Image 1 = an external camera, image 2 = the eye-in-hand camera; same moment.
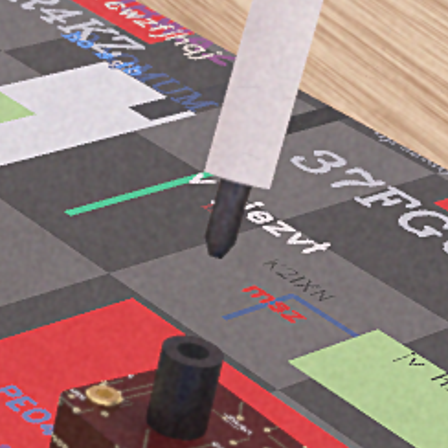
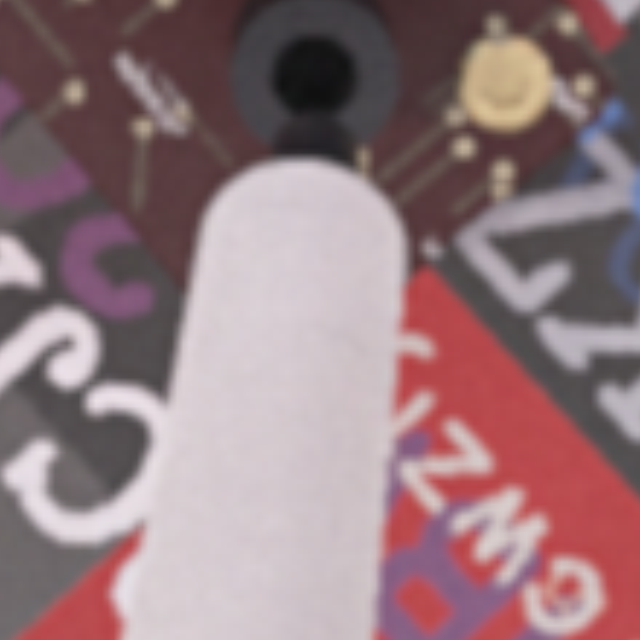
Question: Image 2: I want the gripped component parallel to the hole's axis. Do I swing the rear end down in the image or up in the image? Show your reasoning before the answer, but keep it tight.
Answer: Tip at (319, 128)
30 mm back along its center line: (271, 476)
If it were straight, that would be at (333, 260)
The difference has a component of 227.1 px down in the image
At about 23.49 px/mm, that's 227.1 / 23.49 = 9.7 mm
Its rear end leans asin(9.7 / 30) = 19° that way, so its tip points up in the image
Answer: Up
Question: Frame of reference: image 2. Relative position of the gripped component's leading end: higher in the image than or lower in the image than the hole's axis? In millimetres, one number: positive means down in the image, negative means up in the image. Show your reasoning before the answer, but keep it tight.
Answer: Tip at (319, 128), hole at (314, 77)
Gap along the axis ≈ 15.9 mm
Pushed straight in, it lands at (314, 76)
Its miss has a component of 1.3 px up in the image
Scale that way ≈ 17.84 px/mm
Offset = 1.3 / 17.84 = 0.1 mm
Answer: -0.1
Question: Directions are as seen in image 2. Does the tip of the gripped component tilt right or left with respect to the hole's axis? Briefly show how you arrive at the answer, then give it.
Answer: Tip at (319, 128)
30 mm back along its center line: (271, 476)
If it were straight, that would be at (333, 260)
The difference has a component of 61.3 px left
At about 23.76 px/mm, that's 61.3 / 23.76 = 2.6 mm
Its rear end leans asin(2.6 / 30) = 5° that way, so its tip points right
Answer: Right
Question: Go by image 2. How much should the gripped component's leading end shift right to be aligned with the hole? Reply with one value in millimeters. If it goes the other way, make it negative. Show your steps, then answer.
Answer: Tip at (319, 128), hole at (314, 77)
Gap along the axis ≈ 15.9 mm
Pushed straight in, it lands at (314, 76)
Its miss has a component of 0.5 px left
Scale that way ≈ 18.04 px/mm
Offset = 0.5 / 18.04 = 0.0 mm
Answer: 0.0
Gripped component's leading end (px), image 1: (215, 256)
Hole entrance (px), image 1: (193, 351)
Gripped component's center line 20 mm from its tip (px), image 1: (252, 124)
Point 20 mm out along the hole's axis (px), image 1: (220, 231)
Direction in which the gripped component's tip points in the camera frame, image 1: [-0.25, 0.96, 0.11]
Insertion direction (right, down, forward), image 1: [-0.14, 0.90, 0.42]
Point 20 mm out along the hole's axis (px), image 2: (322, 145)
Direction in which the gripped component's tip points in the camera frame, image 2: [0.11, -0.33, 0.94]
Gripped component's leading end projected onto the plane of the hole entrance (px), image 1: (193, 351)
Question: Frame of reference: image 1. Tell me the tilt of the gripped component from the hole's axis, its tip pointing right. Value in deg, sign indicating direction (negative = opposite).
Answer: -3
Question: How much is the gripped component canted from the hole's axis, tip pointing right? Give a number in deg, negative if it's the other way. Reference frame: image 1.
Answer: -3
